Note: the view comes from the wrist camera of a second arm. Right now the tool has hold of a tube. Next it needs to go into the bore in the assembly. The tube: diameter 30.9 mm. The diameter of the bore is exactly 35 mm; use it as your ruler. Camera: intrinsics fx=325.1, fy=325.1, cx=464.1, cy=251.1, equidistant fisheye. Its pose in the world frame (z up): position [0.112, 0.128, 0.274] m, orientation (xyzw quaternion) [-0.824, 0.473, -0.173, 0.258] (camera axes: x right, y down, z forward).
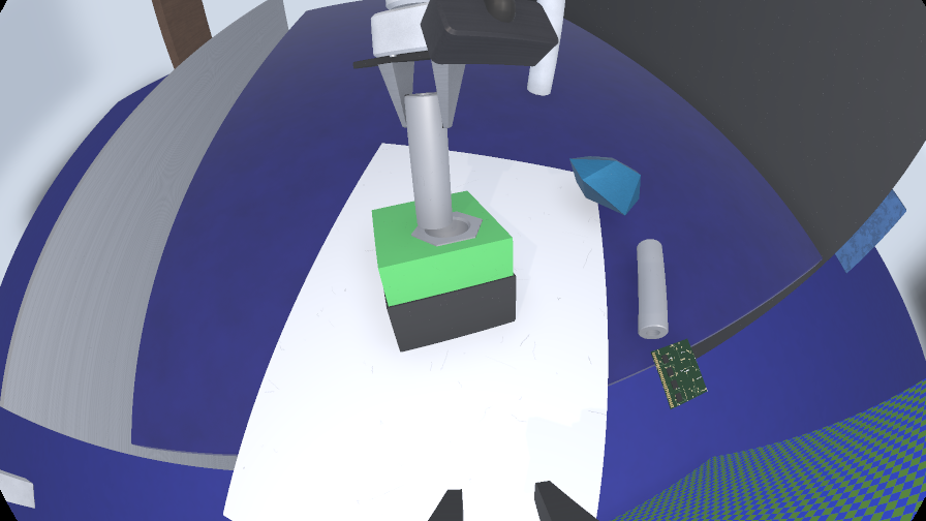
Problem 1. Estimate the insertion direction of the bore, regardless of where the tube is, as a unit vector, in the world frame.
[-0.28, -0.30, -0.91]

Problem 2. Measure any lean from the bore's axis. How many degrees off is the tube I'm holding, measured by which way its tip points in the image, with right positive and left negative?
-3°

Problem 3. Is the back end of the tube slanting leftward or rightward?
It slants rightward.

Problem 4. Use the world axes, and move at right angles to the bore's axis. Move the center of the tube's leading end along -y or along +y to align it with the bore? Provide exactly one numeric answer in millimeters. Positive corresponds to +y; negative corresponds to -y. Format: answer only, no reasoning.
-13.8

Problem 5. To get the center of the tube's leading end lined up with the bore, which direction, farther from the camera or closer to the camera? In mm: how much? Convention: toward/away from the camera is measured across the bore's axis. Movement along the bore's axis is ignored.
Closer, 11.1 mm

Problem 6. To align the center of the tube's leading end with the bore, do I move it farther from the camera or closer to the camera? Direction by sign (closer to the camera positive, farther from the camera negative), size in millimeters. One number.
+11.1

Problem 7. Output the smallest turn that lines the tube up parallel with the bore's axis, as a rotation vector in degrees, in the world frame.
[-3, 0, 1]

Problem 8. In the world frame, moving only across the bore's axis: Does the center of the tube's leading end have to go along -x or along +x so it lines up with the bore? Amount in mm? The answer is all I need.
-x, 2.1 mm
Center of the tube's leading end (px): [434, 221]
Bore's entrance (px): [447, 226]
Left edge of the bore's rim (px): [426, 229]
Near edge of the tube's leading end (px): [435, 229]
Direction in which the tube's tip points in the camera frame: [0.04, 0.85, 0.53]
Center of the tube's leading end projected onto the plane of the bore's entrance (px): [435, 222]
